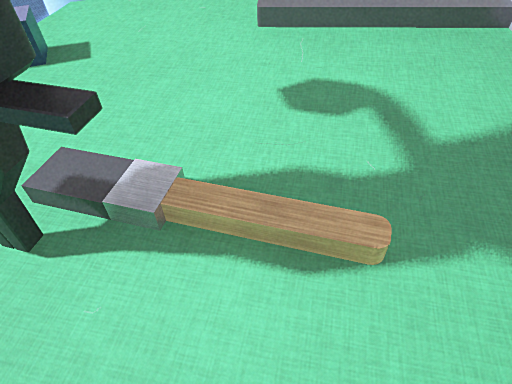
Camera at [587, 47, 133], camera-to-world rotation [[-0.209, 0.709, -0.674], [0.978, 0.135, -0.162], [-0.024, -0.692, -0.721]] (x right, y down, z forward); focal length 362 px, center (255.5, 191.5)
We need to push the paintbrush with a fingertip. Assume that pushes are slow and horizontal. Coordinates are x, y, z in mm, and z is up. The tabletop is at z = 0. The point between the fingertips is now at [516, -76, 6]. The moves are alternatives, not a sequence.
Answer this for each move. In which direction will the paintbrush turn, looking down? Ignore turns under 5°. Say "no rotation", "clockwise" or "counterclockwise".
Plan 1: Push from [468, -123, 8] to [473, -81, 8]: no rotation
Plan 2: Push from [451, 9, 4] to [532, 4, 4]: clockwise
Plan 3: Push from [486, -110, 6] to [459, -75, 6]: clockwise
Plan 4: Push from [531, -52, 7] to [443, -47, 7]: clockwise
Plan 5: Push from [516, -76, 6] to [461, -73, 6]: clockwise
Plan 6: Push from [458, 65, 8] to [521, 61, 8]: clockwise
